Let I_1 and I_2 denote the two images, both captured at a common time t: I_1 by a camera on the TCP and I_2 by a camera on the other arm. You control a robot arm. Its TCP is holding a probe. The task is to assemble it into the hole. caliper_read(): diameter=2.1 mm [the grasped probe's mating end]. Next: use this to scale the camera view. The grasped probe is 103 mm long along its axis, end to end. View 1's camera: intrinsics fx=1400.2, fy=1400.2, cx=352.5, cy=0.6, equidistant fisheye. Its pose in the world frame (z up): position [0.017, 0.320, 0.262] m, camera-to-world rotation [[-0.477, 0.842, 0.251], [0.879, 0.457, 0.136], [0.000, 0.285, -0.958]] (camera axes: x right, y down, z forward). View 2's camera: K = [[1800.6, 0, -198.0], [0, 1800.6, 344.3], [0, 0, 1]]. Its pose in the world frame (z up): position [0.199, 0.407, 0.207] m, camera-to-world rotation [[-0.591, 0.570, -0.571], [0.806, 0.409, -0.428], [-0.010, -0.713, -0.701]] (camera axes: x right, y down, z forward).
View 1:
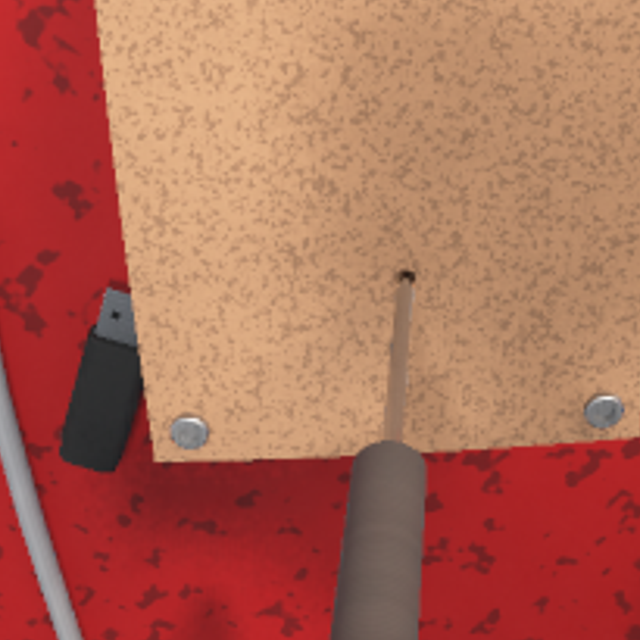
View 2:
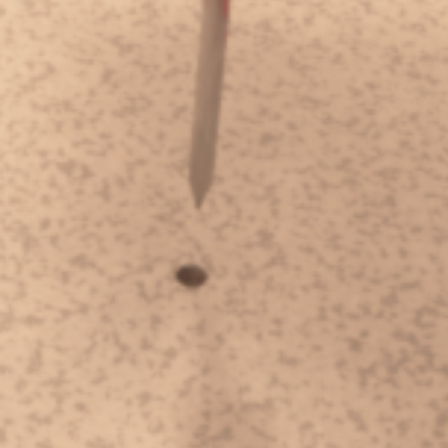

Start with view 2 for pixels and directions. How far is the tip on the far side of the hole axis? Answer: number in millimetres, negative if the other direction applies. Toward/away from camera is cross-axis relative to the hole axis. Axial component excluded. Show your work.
View 2: tip at (198, 208), hole at (191, 275)
View 1: tip at (405, 278), hole at (404, 279)
Let g be the gap along the axis, d the offset away from view 2's camera, and s the offset to the right in view 2
s ≈ -0.5 mm
In view 2 it looks 5.7 mm out along the axis: 0.75 g + 0.66 d = 5.7
In view 1 it looks -0.1 mm out along the axis: 0.47 g - 0.86 d + 0.19 s = -0.1
Solving: g = 5.1 mm, d = 2.8 mm
=> 2.8
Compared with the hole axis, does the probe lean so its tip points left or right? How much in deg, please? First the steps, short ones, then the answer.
Tip at (198, 208)
10 mm back along its center line: (206, 112)
If it were straight, that would be at (215, 113)
The difference has a component of 9.2 px left
At about 12.71 px/mm, that's 9.2 / 12.71 = 0.7 mm
Its rear end leans asin(0.7 / 10) = 4° that way, so its tip points right
=> 4 degrees right
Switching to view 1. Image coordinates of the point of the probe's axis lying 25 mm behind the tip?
(396, 386)
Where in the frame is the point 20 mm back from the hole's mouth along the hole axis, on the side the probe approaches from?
(410, 360)
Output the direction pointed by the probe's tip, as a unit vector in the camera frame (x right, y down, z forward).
[0.07, -0.29, 0.95]
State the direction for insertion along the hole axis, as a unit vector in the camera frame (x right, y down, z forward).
[0.00, -0.29, 0.96]
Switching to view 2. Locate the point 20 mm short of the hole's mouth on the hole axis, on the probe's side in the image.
(227, 84)
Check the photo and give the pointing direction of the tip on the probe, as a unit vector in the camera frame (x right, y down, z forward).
[0.08, 0.72, 0.69]
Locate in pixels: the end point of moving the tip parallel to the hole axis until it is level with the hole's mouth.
(189, 253)
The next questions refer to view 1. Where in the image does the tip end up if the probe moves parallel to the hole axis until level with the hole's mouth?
(404, 260)
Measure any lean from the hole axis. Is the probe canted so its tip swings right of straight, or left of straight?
Right
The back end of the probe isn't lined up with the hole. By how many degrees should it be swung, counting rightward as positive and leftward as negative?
+4°
